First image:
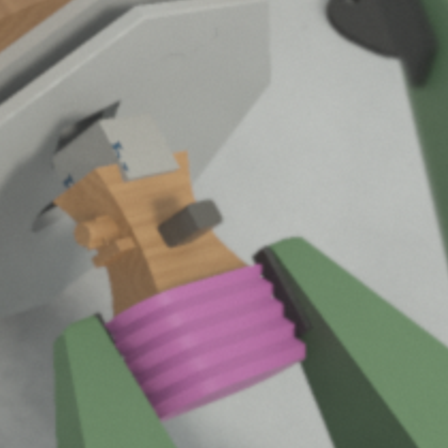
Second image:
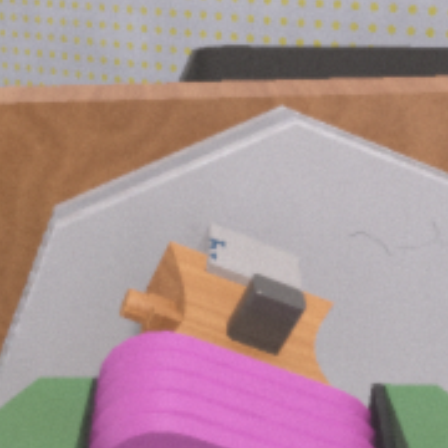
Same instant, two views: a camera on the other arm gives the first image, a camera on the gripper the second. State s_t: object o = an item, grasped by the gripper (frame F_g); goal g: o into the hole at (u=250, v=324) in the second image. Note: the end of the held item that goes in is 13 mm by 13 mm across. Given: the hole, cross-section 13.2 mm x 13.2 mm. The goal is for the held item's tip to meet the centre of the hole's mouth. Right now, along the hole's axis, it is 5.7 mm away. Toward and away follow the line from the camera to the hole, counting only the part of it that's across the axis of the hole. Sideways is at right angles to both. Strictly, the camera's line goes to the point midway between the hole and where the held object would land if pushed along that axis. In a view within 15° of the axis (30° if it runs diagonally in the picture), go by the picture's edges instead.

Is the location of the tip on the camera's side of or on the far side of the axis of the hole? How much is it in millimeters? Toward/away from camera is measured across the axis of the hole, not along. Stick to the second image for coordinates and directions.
10.7 mm to the camera's side
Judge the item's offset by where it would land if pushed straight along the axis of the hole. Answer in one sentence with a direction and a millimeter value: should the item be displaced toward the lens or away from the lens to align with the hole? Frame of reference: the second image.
It should be displaced 10.7 mm away from the lens.
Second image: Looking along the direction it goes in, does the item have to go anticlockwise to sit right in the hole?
Yes
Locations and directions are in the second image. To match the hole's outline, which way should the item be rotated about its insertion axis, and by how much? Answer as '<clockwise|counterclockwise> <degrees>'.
counterclockwise 22.5
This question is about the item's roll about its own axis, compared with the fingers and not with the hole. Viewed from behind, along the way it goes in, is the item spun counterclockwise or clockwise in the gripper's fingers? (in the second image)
clockwise
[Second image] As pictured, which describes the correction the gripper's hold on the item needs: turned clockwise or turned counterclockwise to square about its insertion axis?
It needs to be turned counterclockwise.
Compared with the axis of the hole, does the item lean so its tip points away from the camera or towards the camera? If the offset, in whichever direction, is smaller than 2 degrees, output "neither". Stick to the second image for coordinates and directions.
Towards
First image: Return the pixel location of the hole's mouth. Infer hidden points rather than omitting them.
x=84, y=136
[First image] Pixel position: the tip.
x=100, y=134
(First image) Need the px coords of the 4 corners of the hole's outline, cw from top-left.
x=61, y=129, x=121, y=99, x=106, y=142, x=48, y=172
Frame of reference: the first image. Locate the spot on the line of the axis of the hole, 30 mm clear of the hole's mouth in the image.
x=196, y=270
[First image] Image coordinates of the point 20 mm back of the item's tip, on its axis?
x=156, y=244
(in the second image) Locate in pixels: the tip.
x=234, y=274
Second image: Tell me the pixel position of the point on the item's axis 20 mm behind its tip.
x=237, y=363
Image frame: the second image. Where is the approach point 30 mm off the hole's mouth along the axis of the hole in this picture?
x=292, y=422
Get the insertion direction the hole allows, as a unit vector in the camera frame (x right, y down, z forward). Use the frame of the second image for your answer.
[-0.10, -0.42, 0.90]
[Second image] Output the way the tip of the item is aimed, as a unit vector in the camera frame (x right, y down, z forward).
[0.03, -0.60, 0.80]
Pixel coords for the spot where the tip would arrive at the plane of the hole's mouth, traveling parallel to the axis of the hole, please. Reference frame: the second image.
x=227, y=260
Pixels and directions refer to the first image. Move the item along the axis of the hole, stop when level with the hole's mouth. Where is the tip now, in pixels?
x=79, y=110
